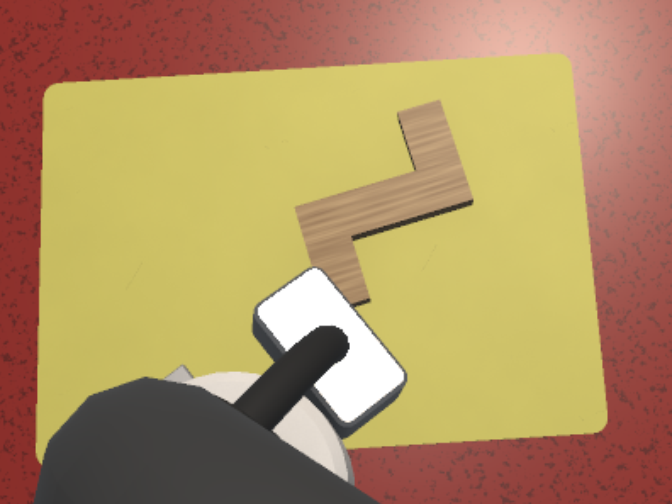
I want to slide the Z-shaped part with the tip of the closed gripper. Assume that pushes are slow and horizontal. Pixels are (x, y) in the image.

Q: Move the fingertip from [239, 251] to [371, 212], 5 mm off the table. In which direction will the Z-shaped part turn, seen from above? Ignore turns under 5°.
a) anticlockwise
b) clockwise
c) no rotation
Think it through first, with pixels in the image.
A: In the image, it goes mostly right.
The center of mass is at [384, 206].
The push's line passes through the center of mass.
Pushing right, through the center of mass, slides it with almost no turn.
Answer: c
